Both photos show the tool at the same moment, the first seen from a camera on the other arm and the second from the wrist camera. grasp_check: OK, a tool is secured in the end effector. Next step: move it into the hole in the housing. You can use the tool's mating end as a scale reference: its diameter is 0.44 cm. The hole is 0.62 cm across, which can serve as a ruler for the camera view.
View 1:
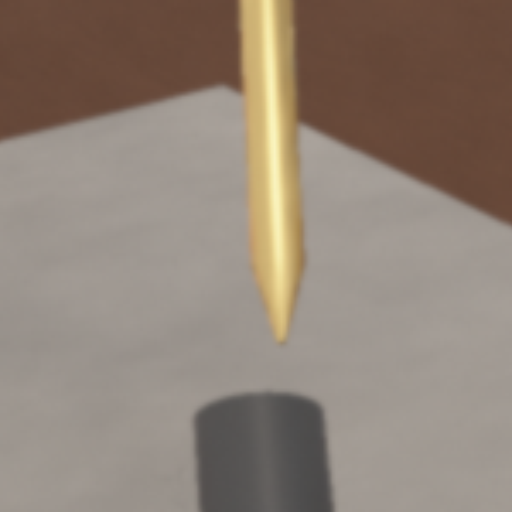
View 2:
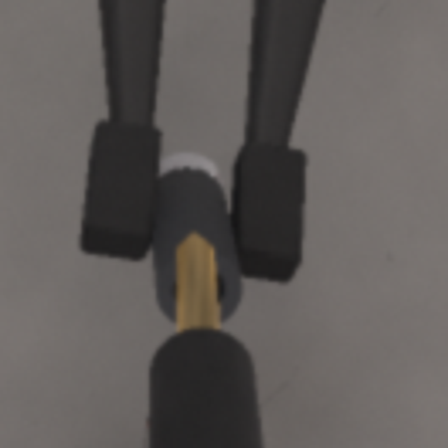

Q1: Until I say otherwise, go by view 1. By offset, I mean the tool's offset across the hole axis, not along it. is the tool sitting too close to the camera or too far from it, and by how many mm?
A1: too close to the camera, 8 mm

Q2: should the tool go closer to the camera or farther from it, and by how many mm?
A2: farther from the camera, 8 mm

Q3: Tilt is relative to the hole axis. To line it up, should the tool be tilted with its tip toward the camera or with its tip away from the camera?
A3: Tilt it 2.3° with its tip toward the camera.

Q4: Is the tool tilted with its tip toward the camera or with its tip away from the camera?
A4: It's tilted 2.3° with its tip away from the camera.

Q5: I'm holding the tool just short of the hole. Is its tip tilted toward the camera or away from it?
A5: Away from the camera.

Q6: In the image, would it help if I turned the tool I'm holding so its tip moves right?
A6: Yes

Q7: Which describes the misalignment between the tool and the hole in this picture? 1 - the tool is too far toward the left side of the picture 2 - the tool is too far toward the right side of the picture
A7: 2

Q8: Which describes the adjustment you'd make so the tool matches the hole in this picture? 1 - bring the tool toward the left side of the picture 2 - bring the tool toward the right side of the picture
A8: 1

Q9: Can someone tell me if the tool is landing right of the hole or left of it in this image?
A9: It's landing right of it.
